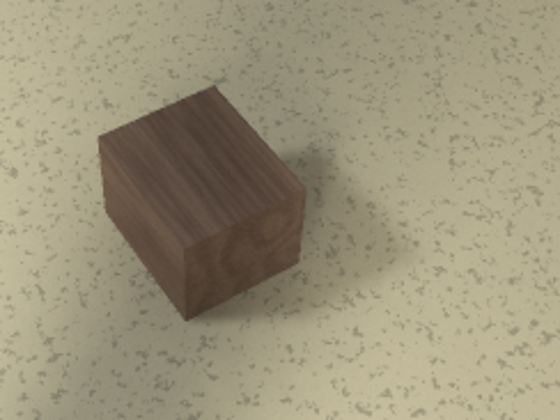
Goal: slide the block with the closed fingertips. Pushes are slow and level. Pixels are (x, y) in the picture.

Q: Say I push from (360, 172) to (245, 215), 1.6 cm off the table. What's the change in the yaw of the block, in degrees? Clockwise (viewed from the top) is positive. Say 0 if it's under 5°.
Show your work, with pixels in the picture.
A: In the picture, it goes mostly left.
The center of mass is at (200, 201). Projected to the push's height, it's at (200, 210).
The push's line passes below the center of mass.
Pushing left, below the center of mass, turns it clockwise.
Answer: 8
